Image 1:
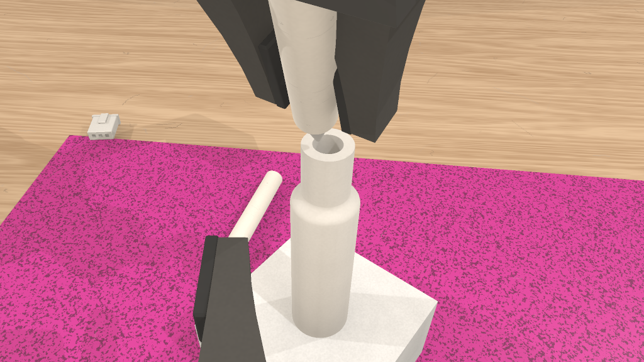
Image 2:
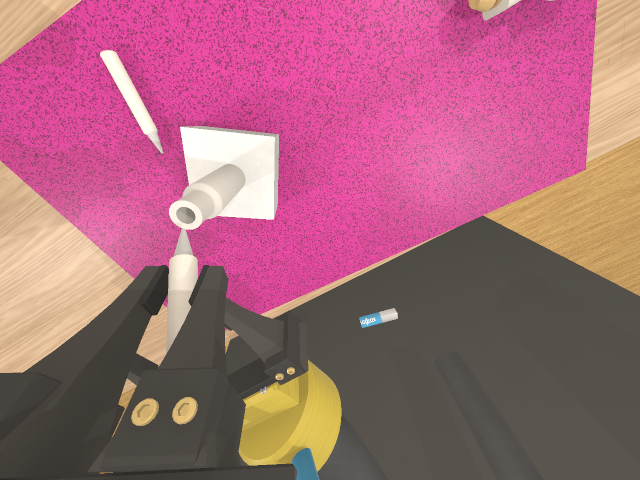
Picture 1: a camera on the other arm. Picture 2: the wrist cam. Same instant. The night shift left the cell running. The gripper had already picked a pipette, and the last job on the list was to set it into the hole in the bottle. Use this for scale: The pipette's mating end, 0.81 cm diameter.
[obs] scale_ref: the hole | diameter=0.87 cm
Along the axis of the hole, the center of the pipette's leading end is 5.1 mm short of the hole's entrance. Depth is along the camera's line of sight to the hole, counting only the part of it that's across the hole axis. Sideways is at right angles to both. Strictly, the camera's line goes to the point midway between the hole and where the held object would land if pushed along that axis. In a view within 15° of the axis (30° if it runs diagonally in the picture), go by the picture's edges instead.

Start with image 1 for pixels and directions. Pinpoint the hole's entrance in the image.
[328, 144]

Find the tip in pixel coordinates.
[317, 138]

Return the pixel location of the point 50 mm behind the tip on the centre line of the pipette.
[308, 37]

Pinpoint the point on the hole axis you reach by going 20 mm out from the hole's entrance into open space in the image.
[331, 80]

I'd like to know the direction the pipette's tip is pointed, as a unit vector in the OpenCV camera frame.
[0.02, 0.26, 0.97]

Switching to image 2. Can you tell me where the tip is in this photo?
[183, 229]

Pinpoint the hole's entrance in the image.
[185, 215]

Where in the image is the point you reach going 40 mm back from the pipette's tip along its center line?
[183, 311]

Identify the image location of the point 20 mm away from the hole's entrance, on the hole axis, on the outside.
[164, 233]

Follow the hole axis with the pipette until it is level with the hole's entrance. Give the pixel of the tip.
[188, 225]

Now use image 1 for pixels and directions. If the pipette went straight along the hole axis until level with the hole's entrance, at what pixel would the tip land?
[317, 153]

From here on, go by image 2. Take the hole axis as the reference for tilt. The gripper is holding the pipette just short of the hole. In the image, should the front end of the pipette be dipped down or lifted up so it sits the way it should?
down

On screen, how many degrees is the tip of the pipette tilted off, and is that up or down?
32°, up

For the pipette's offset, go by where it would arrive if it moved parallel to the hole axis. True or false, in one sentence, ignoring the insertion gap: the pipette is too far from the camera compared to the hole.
True, it is too far from the camera.

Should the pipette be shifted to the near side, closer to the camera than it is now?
Yes

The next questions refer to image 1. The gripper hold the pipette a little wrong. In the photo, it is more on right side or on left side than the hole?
Left side
